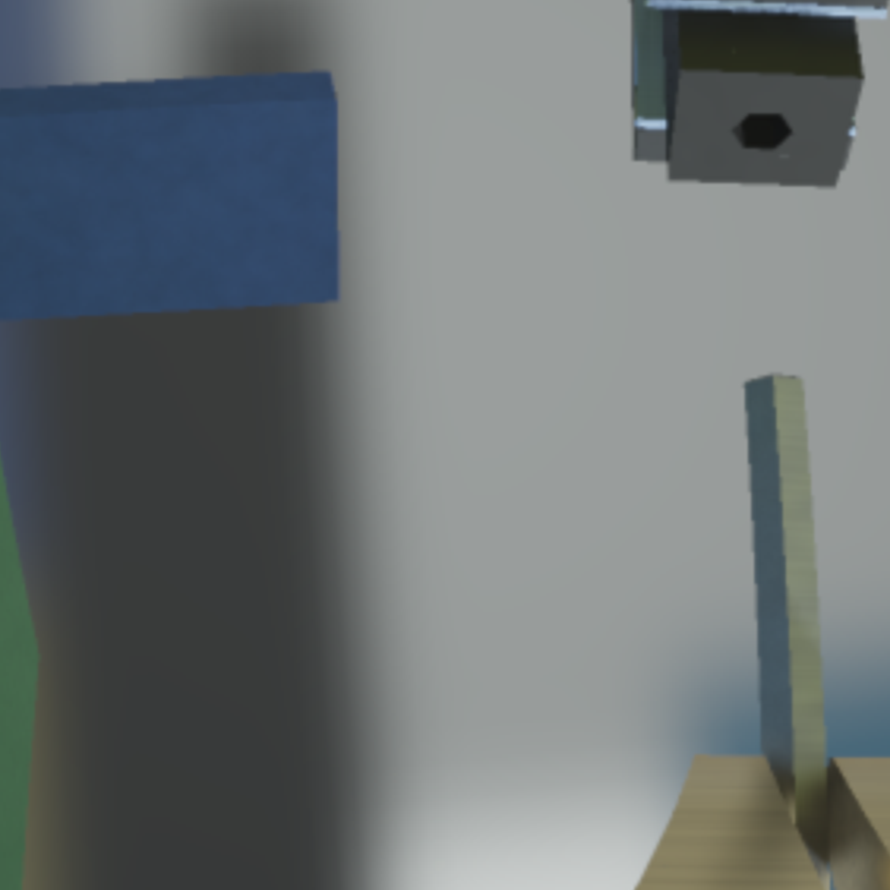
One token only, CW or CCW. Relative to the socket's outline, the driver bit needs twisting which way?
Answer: CCW

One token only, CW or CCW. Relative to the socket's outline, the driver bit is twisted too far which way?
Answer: CW

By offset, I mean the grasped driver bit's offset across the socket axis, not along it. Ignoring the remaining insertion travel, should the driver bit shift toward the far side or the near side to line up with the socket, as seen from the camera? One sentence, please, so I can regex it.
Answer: It should shift toward the far side.

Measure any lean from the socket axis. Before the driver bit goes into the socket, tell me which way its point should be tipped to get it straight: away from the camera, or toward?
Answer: Away

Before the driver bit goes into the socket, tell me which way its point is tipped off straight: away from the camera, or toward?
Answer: Toward

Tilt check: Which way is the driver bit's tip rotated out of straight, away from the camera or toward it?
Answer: The tip is rotated 11° toward the camera.
